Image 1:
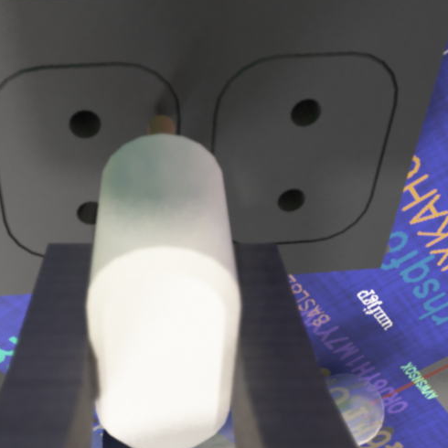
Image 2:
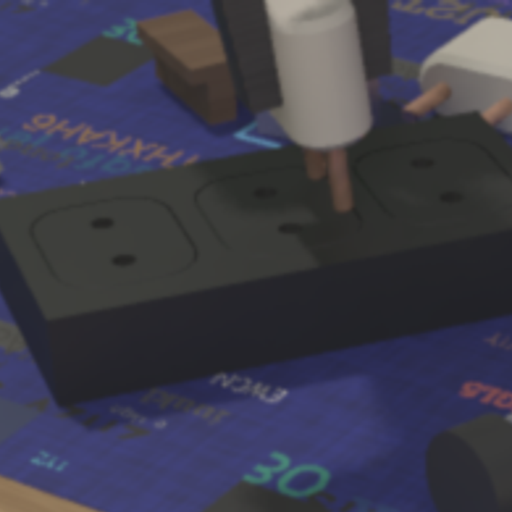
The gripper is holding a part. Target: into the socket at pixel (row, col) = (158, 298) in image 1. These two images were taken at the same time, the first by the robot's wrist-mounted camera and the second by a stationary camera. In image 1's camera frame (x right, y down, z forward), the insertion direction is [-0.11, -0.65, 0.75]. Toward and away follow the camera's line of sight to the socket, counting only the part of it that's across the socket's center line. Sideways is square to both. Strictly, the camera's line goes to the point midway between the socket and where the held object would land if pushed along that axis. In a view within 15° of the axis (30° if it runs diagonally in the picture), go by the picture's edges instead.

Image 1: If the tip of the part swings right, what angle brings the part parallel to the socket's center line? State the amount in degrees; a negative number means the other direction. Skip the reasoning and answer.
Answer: -5
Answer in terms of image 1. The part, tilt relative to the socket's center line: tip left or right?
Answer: Right
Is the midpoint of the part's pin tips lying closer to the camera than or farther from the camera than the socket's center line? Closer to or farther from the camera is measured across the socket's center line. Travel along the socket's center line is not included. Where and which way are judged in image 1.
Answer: Closer
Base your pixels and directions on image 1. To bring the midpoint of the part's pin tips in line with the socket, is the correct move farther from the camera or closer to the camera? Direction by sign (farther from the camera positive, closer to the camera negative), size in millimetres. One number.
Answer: 9.1
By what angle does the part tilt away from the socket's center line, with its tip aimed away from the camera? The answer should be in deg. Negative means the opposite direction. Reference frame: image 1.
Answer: 4
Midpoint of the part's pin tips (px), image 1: (160, 172)
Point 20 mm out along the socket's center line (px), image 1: (331, 225)
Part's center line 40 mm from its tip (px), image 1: (162, 331)
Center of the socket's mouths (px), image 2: (436, 180)
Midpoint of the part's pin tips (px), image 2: (330, 192)
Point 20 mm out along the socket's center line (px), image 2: (435, 98)
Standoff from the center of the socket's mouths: 2.0 mm
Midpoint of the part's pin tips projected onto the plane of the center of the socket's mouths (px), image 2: (331, 200)
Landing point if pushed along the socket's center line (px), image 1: (159, 166)
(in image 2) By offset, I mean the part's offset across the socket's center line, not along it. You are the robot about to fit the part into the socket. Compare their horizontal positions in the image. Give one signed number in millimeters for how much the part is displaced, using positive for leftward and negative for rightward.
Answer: +24.4 mm
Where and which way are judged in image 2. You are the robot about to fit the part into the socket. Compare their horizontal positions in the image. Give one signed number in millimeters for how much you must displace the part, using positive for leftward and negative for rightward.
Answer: -24.4 mm
